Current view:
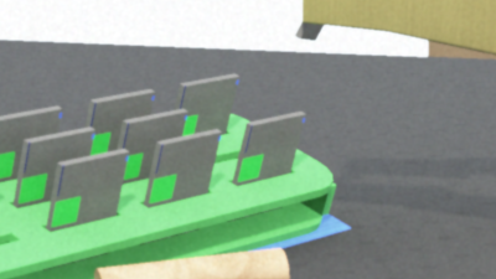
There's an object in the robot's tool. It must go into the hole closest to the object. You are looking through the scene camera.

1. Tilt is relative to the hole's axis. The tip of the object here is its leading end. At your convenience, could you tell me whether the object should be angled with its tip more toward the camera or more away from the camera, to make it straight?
Away
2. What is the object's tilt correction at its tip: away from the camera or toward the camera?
The tip needs 15° away from the camera.
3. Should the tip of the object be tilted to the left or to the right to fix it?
The tip should be tilted to the right.
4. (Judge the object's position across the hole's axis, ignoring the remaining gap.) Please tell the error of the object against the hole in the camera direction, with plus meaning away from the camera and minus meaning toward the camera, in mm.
+5.9 mm
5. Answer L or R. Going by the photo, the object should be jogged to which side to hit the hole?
L
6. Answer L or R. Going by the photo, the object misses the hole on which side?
R
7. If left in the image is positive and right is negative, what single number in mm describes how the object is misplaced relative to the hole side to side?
-13.7 mm
